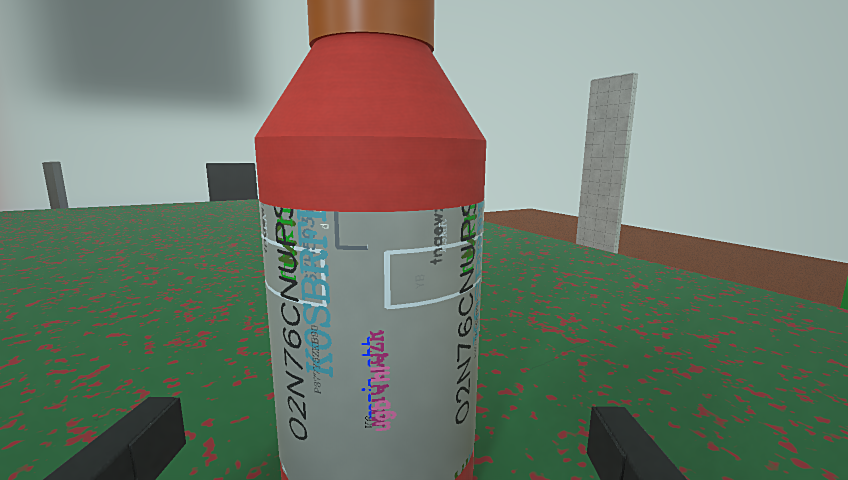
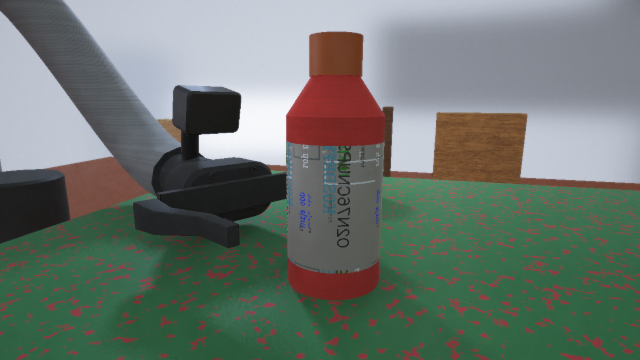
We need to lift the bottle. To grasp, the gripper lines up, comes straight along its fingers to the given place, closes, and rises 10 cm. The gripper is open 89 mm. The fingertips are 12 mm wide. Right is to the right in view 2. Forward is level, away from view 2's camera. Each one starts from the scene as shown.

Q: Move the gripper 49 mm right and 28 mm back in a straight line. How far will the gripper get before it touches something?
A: All the way

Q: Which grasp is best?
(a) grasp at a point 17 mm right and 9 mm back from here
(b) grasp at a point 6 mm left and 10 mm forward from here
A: (a)

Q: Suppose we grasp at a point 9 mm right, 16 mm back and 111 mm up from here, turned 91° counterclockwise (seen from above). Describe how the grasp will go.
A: The fingers miss it, and close on air.

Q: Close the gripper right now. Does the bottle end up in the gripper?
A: No.

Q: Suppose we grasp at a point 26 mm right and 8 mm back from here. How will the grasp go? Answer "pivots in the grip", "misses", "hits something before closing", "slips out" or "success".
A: success

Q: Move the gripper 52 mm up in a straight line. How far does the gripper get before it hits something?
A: All the way

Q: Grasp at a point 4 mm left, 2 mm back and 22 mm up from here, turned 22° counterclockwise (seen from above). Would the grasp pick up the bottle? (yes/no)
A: no

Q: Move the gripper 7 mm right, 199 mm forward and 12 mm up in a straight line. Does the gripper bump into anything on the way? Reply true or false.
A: true

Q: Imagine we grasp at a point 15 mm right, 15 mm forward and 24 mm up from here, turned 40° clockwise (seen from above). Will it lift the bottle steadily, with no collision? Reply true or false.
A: false

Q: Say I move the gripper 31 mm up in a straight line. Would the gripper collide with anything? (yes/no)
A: no
